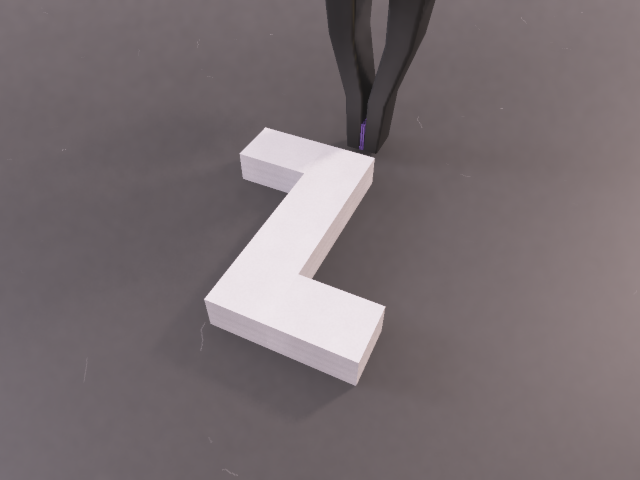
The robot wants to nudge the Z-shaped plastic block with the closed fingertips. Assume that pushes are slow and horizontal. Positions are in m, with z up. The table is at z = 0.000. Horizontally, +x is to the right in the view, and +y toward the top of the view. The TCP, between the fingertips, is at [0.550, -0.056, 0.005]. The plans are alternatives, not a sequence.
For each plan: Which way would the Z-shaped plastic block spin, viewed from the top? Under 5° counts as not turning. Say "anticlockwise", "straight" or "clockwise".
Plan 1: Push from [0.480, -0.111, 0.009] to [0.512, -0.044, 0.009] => clockwise
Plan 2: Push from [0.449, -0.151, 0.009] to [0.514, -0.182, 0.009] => anticlockwise
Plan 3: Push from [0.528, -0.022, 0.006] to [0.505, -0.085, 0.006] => anticlockwise
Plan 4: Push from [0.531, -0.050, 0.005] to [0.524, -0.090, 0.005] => straight
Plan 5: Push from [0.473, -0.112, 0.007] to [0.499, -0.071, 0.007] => clockwise
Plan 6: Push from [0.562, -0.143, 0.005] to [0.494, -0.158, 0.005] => clockwise
